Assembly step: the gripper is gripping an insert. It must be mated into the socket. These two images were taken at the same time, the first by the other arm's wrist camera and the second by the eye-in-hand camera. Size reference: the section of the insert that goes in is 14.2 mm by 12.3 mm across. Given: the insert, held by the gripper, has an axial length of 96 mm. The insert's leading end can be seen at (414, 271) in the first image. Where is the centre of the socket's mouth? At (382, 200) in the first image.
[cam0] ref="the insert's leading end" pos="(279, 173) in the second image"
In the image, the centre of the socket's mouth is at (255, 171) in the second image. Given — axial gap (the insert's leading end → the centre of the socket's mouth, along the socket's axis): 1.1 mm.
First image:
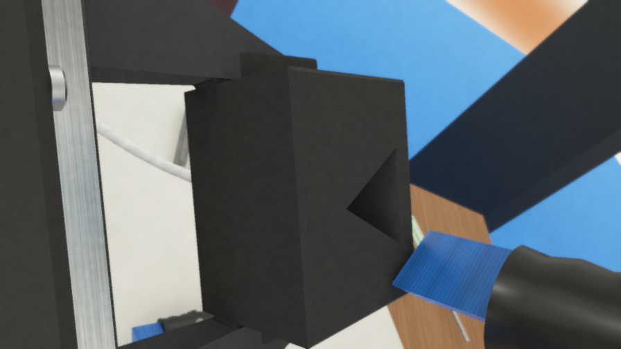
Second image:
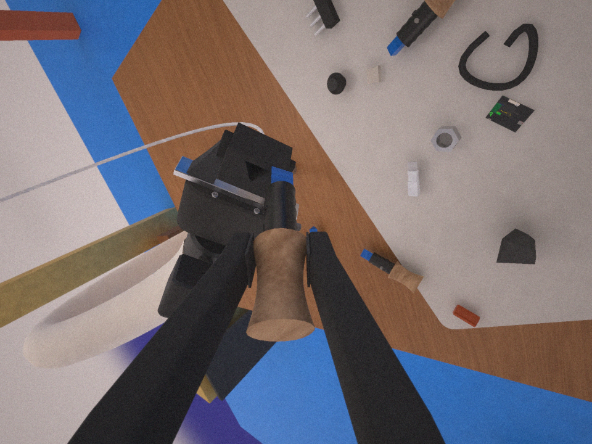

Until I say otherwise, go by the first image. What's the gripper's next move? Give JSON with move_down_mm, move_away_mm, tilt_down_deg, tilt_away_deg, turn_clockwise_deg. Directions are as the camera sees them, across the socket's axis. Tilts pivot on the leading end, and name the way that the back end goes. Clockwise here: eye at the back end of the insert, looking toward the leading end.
{"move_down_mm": -11.8, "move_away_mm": -10.7, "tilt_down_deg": -8, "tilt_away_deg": -2, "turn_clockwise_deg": 2}
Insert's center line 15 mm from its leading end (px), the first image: (498, 297)
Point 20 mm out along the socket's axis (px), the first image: (503, 204)
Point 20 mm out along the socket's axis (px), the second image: (249, 193)
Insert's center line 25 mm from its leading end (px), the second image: (280, 203)
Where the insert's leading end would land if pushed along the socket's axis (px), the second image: (280, 172)
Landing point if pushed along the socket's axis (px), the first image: (409, 270)
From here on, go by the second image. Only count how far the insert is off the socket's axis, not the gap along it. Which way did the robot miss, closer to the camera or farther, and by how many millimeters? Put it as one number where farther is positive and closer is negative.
-5 mm
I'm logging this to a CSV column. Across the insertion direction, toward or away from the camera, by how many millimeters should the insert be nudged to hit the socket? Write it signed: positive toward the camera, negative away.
-5
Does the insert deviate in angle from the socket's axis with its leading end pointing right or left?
Left
